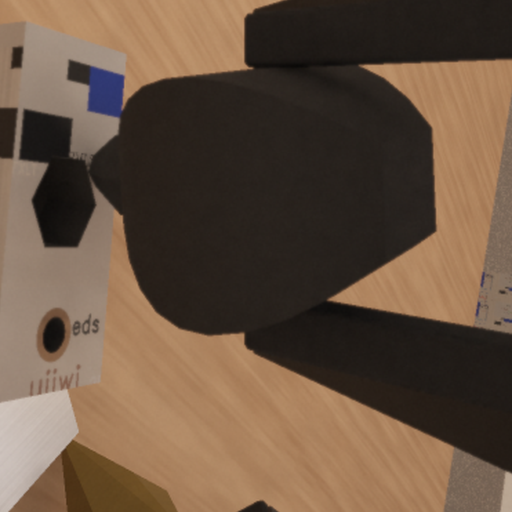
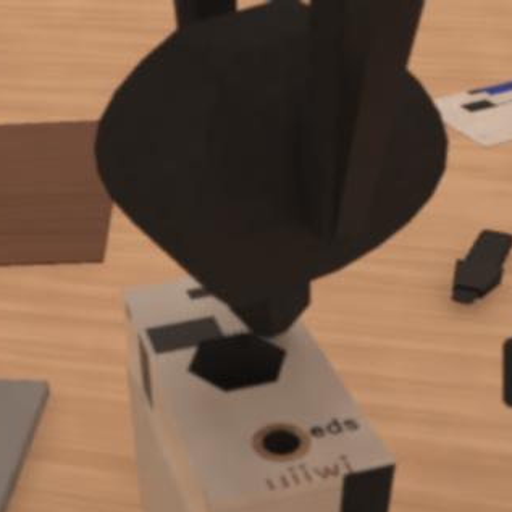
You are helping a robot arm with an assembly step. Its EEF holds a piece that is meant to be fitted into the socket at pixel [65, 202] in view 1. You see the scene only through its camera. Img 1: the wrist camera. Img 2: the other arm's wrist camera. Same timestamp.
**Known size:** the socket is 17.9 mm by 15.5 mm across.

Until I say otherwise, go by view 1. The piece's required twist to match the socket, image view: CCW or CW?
CW
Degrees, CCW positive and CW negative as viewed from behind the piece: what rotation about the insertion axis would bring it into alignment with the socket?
-13.0°
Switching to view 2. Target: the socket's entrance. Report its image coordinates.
[237, 360]
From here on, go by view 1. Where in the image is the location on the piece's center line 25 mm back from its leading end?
[227, 178]
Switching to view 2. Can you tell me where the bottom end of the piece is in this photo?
[269, 328]
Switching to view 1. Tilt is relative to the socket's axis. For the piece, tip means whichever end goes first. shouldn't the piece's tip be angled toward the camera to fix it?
yes
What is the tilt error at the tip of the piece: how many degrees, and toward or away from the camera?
2.6° away from the camera
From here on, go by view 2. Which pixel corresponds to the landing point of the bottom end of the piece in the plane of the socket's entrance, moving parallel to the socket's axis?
[269, 332]
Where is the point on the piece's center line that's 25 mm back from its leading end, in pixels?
[265, 196]
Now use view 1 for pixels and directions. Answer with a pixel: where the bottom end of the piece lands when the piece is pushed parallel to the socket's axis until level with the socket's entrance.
[96, 169]
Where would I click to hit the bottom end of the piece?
[99, 169]
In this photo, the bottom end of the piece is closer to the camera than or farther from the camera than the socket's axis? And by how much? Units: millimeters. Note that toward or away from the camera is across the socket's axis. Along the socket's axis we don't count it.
8.0 mm farther
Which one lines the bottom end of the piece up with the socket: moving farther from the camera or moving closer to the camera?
closer
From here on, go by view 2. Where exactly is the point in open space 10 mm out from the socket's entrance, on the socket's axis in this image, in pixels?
[237, 310]
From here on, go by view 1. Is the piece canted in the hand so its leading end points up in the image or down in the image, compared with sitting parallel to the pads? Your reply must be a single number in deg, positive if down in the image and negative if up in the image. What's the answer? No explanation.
0.6
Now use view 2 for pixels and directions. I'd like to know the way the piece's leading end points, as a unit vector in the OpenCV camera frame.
[0.10, 0.72, 0.69]
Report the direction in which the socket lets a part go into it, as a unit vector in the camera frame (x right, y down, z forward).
[0.06, 0.73, 0.69]
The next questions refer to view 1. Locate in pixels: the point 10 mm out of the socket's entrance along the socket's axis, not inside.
[113, 208]
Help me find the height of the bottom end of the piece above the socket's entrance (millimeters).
0.8
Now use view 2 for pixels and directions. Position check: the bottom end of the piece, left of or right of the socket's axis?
right
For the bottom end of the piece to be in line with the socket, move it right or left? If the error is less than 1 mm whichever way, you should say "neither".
left
